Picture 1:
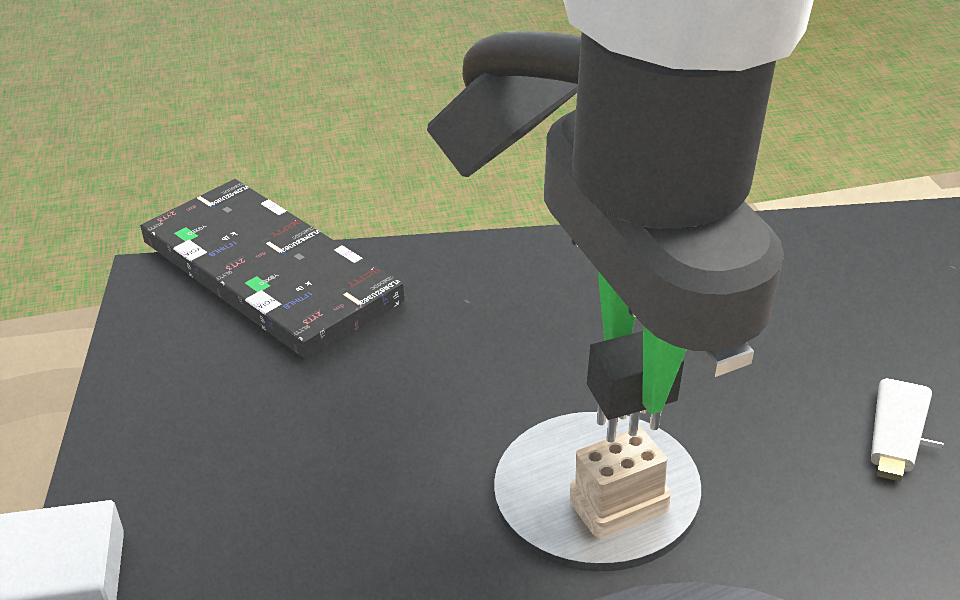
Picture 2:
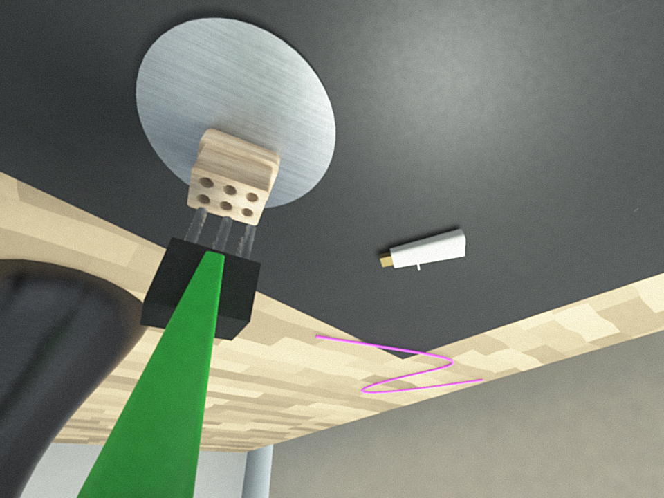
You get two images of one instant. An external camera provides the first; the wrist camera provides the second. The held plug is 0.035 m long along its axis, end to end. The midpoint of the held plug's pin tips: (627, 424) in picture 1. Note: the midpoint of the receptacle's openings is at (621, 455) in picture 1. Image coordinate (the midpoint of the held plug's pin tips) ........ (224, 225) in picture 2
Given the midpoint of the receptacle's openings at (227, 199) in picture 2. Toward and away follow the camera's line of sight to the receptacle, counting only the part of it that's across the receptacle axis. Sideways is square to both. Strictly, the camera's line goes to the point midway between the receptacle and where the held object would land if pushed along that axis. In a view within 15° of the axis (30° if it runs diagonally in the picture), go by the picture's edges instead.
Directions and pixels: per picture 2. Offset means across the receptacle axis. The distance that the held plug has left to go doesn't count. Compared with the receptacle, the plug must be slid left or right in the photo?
Left
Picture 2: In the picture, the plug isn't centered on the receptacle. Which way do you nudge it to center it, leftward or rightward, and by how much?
Leftward, 2 mm
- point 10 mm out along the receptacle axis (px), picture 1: (622, 434)
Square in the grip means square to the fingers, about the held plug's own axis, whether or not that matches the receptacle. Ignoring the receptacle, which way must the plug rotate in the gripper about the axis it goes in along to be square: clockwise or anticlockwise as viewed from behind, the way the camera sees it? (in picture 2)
anticlockwise
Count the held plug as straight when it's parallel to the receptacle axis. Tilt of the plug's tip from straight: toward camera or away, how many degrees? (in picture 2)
Toward, 6°
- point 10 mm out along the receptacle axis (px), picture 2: (221, 217)
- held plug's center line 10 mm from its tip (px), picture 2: (217, 249)
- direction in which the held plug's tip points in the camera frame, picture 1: [-0.01, 0.73, 0.68]
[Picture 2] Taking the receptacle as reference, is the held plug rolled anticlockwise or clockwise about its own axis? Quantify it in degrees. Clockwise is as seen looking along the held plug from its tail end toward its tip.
6° clockwise
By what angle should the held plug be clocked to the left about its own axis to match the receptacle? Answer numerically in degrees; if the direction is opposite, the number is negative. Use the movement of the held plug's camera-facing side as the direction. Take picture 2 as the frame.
6
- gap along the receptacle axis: 14 mm
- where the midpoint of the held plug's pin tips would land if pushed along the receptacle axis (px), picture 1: (626, 453)
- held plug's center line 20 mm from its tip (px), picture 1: (632, 383)
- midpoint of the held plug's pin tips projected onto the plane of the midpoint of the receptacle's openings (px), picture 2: (232, 200)
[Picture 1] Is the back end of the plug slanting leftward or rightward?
It slants rightward.
